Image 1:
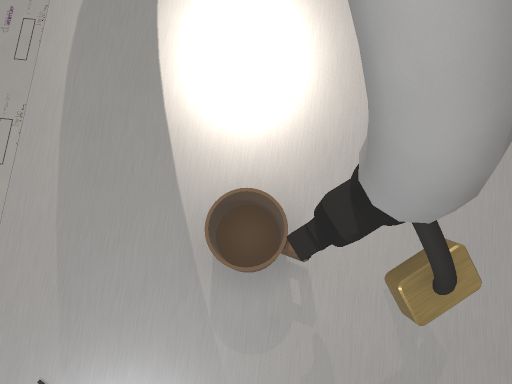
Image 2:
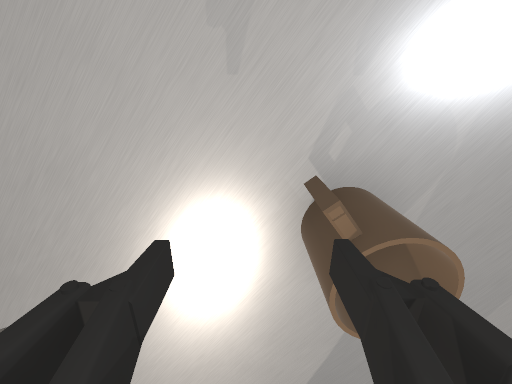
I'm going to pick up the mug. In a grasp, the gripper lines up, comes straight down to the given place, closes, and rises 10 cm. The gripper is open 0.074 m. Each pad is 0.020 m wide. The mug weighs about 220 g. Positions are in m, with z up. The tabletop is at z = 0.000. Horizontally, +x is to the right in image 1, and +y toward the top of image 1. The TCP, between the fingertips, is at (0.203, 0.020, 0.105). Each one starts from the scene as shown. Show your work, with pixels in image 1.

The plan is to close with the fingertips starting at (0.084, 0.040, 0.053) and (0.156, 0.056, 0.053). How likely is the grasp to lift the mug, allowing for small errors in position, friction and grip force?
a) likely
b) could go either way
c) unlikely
Open fingertips: (226, 204) and (294, 189)
Their height above the table: 0.053 m
Way in: a finger hits the mug at (217, 200).
Answer: c

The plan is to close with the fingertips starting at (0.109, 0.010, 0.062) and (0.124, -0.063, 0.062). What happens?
Open fingertips: (250, 231) and (264, 304)
Their height above the table: 0.062 m
Way in: clear.
The fingers overlap it by 0.024 m from their tips.
Width at the pads: 0.005 m
Once gripped, the pads press on it about 10° from head-on.
Weight: about 220 g
Center of mass: (252, 235), 0.036 m horizontally from the middle of where it's gripped
The pads can hold that.
Answer: It's held firmly, and lifts cleanly.

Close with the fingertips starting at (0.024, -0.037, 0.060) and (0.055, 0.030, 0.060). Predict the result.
Open fingertips: (166, 277) and (198, 212)
Their height above the table: 0.060 m
Way in: clear.
Between the pads: nothing. They close 0.004 m to the side of it.
Answer: The fingers miss it, and close on air.

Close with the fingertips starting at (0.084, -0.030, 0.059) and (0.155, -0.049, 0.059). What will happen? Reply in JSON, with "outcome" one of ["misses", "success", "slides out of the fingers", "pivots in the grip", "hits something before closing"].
Open fingertips: (225, 270) and (295, 289)
Their height above the table: 0.059 m
Way in: a finger hits the mug at (225, 261).
Answer: {"outcome": "hits something before closing"}
